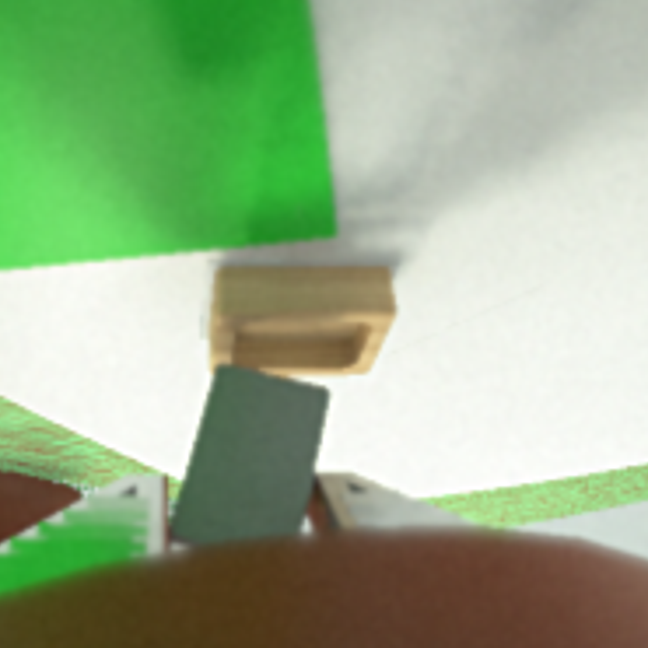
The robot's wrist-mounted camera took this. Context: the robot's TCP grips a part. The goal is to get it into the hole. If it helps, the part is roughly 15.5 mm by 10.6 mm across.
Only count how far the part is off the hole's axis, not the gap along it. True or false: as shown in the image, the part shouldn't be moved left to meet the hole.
True

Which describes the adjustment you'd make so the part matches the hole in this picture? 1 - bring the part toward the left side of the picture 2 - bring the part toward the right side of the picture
2

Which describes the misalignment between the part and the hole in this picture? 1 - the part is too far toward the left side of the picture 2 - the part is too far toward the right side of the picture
1

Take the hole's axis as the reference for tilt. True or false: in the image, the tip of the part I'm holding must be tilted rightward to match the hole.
False

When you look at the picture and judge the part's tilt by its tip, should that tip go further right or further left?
The tip should go further left.
